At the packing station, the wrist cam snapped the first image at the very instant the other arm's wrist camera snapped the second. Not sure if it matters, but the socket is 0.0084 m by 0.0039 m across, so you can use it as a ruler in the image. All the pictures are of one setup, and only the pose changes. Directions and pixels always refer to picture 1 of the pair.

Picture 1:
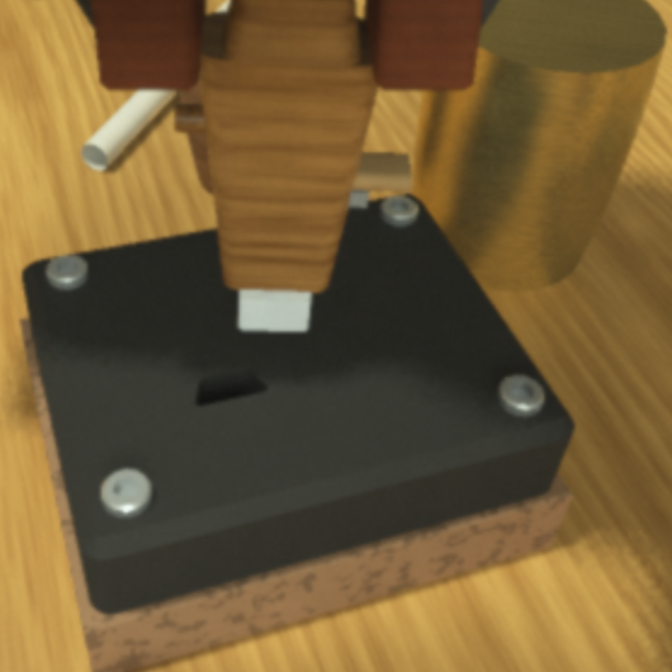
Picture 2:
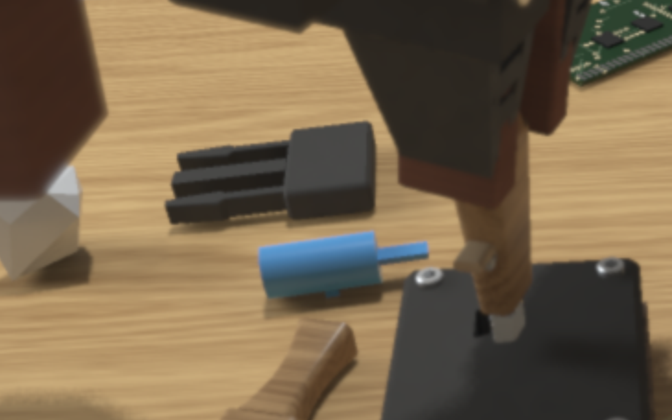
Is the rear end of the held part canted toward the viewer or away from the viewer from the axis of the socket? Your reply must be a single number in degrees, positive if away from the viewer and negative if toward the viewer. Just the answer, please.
0
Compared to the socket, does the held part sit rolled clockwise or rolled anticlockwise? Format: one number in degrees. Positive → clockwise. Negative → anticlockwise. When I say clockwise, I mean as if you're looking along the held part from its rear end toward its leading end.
+19
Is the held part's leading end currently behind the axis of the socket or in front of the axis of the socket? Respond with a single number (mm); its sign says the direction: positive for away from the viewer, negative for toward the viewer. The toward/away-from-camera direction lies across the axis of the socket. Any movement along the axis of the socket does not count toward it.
+7
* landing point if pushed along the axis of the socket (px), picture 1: (271, 340)

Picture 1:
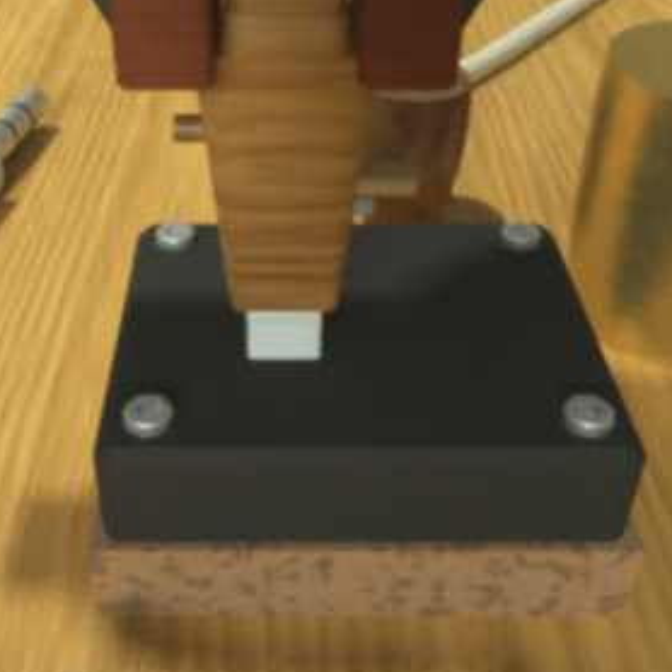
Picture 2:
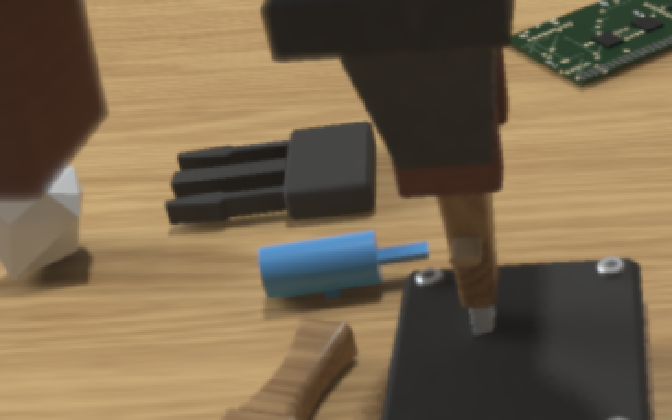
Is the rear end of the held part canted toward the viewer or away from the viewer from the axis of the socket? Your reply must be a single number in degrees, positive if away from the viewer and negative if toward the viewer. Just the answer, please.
0
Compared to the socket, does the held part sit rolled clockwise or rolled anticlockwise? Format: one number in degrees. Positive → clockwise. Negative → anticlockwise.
0
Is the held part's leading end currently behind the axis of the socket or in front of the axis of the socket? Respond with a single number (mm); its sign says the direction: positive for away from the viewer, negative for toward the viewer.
0
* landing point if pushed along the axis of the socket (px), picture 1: (283, 351)

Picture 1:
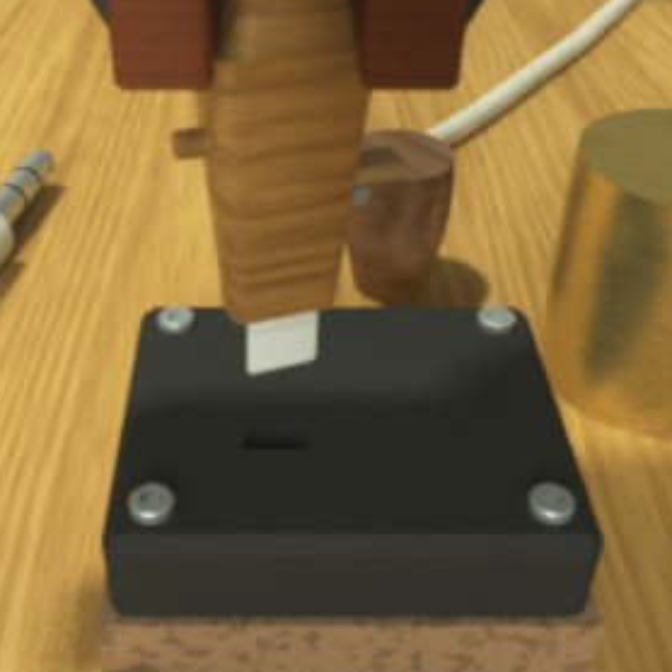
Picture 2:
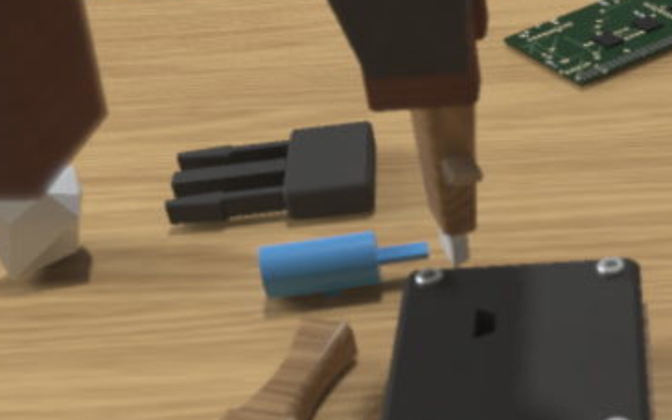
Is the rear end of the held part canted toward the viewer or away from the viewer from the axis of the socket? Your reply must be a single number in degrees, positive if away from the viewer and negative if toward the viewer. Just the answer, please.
+2
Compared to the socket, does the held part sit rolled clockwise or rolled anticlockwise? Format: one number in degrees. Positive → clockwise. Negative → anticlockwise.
-21
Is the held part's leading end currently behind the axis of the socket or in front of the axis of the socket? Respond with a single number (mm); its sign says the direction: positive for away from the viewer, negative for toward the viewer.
-3
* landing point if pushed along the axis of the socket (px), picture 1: (277, 456)

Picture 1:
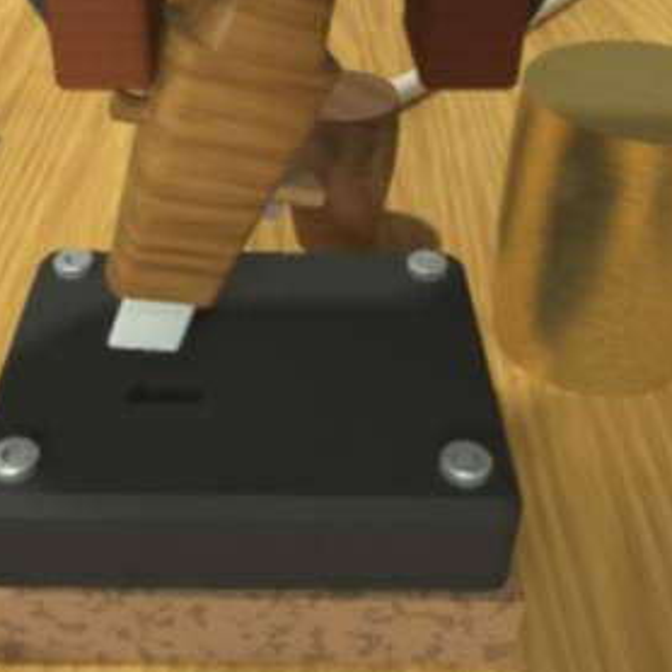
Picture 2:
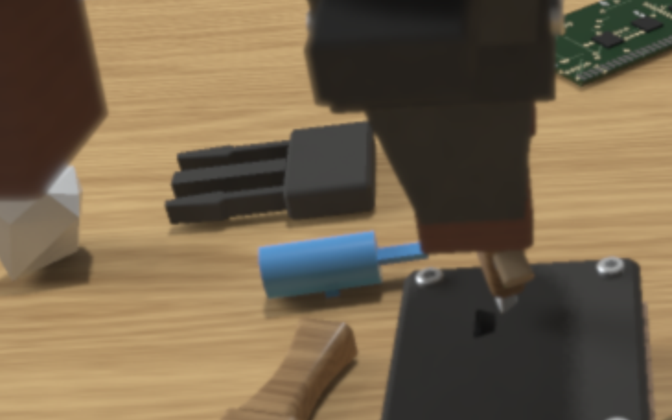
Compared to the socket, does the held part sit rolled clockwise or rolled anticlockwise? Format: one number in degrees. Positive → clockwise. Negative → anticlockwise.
-19
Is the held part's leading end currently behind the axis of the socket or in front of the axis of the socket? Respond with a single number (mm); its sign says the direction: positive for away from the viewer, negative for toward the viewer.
+4
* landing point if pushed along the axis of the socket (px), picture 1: (143, 366)

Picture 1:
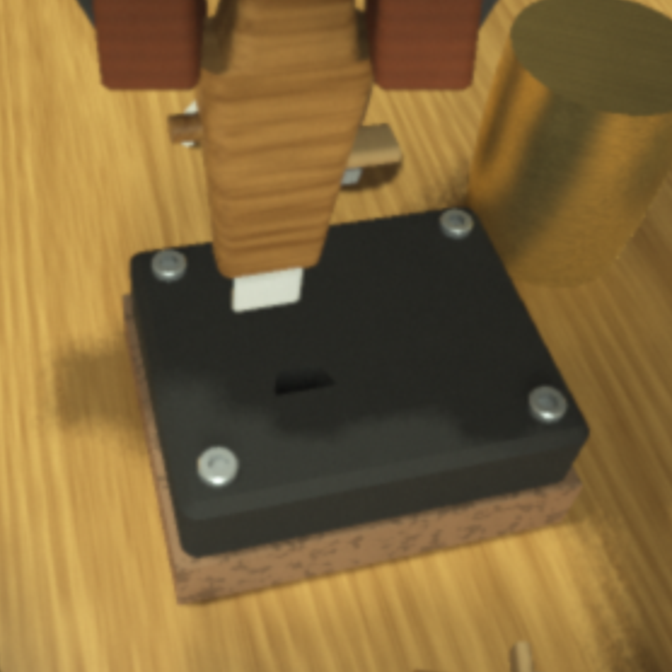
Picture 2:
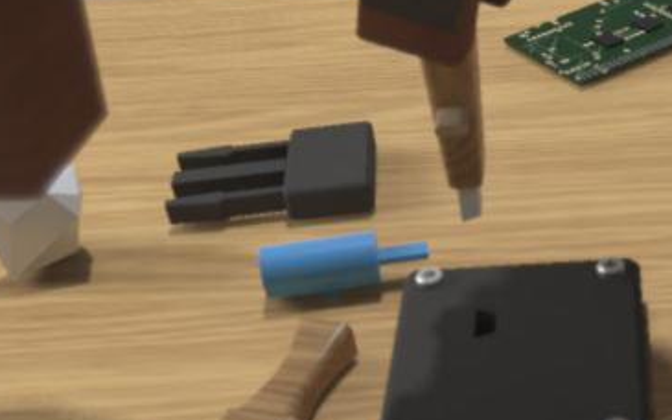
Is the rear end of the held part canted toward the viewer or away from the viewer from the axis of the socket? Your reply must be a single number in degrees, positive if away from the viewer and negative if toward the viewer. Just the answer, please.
0
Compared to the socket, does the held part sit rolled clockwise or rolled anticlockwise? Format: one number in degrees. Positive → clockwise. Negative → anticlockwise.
-1
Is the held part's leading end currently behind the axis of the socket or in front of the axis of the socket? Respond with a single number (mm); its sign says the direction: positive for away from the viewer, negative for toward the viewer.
-3
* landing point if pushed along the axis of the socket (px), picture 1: (254, 388)

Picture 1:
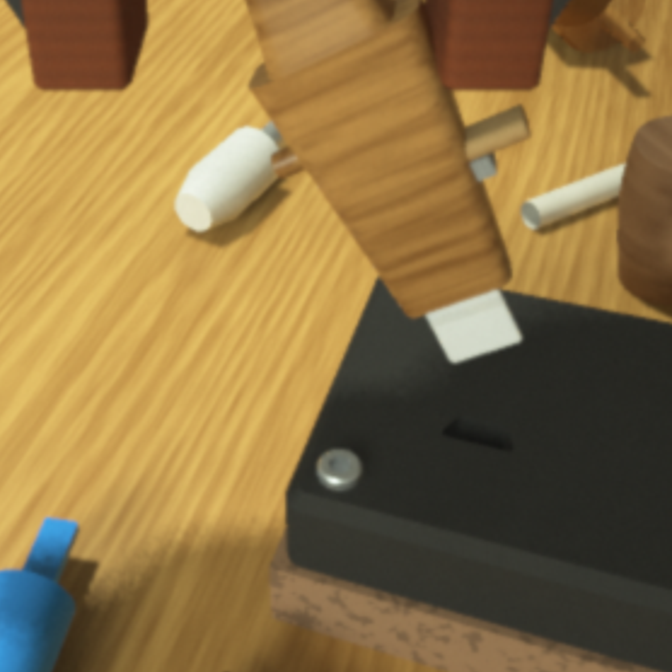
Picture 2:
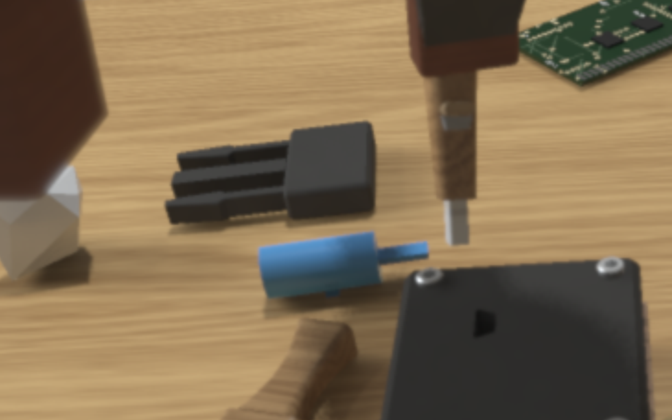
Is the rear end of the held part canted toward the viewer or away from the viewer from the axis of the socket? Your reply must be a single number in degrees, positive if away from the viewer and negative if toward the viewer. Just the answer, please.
+4
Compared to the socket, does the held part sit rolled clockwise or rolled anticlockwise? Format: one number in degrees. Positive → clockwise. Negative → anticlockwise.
-13
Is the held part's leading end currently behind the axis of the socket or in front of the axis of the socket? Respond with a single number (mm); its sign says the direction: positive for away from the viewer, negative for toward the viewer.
-3
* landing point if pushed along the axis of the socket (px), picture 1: (470, 447)
